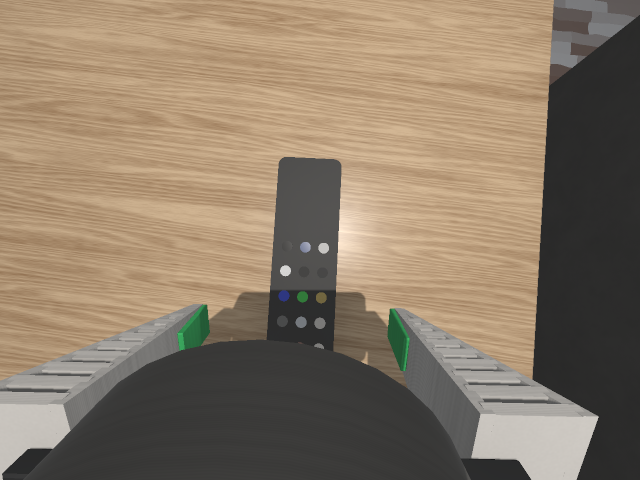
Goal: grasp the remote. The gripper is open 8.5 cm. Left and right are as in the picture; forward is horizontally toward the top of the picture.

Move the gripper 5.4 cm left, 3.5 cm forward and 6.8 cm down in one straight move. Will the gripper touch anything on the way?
Yes.
